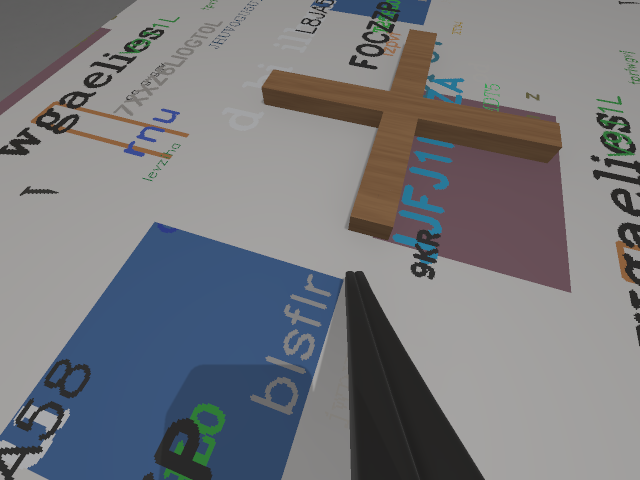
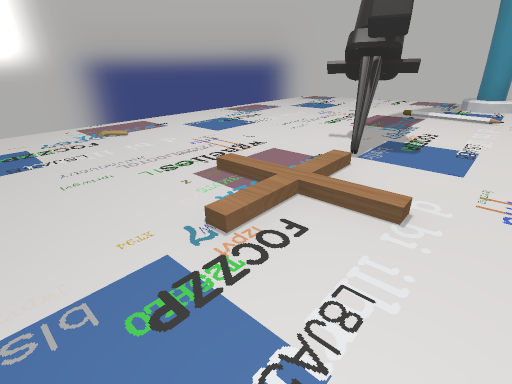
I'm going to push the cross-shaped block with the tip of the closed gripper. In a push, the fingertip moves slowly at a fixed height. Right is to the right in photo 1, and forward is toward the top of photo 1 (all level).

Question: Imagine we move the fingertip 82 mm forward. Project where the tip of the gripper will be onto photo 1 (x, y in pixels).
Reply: [345, 137]

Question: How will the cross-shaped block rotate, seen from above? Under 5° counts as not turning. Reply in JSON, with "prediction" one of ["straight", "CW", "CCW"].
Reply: {"prediction": "CW"}

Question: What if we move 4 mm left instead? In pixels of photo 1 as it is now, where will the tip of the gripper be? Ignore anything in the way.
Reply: [344, 280]
